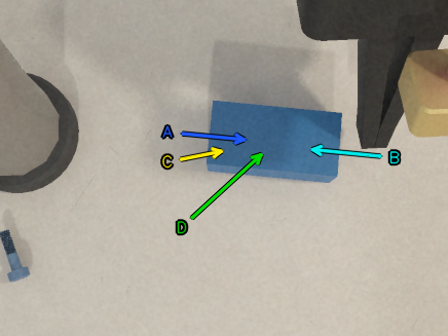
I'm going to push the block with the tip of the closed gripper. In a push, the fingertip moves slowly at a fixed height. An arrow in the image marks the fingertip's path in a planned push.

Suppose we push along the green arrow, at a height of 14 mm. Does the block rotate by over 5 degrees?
Yes
